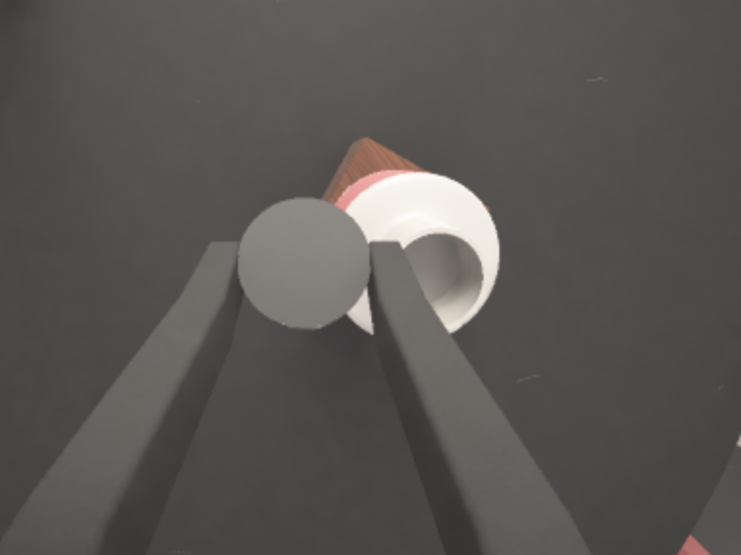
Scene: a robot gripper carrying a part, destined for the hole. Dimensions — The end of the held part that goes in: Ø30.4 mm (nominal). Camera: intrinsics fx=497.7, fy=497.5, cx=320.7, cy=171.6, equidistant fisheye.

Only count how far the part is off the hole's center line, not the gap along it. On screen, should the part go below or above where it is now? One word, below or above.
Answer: below
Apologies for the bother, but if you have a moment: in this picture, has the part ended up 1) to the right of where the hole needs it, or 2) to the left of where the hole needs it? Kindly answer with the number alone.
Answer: 2
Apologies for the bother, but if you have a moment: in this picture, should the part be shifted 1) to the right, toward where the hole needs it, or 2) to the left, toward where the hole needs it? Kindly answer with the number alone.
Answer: 1
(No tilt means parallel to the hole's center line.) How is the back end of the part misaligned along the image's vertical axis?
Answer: Tilted up
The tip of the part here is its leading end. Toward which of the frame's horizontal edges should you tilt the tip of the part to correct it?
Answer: Toward the top edge
